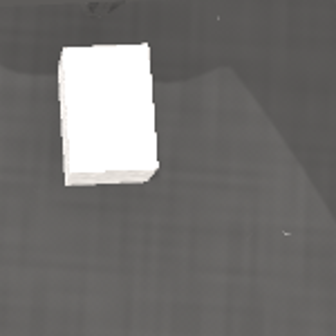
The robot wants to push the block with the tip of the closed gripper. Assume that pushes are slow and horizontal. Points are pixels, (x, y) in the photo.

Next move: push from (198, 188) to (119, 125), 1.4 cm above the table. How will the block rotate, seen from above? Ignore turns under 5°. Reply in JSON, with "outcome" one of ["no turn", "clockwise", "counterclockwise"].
{"outcome": "clockwise"}
